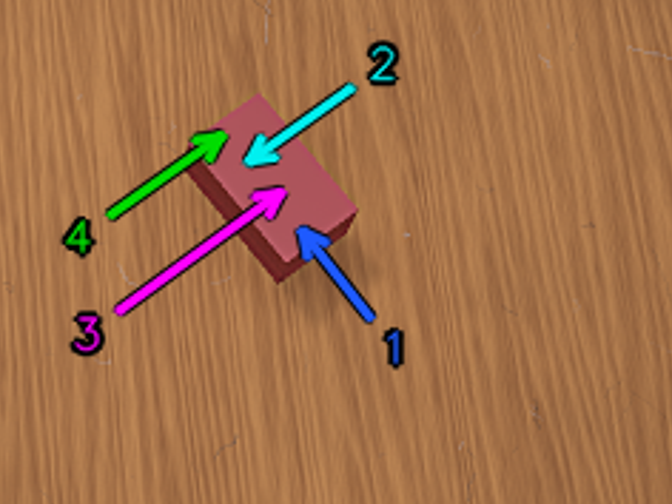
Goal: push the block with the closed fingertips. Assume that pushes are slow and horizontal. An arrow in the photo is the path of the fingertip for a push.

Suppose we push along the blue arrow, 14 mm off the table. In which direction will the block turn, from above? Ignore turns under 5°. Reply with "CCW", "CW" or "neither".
neither
